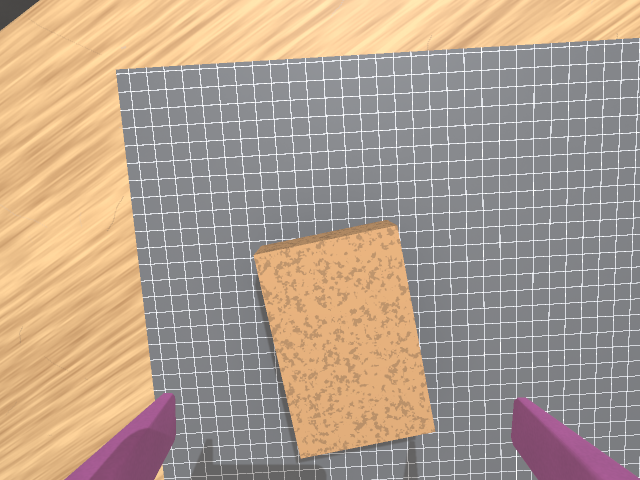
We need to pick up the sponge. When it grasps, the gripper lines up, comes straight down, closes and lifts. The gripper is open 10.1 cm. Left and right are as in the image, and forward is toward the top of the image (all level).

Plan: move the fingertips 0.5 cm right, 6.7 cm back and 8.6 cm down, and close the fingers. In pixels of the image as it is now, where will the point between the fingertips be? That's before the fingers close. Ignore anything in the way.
(342, 449)

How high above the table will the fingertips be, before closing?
1.0 cm

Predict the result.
A finger catches its edge, and pushes it aside.

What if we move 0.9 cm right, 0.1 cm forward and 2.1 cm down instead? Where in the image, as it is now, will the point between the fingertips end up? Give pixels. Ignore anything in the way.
(367, 382)

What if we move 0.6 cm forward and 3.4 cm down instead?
(338, 352)
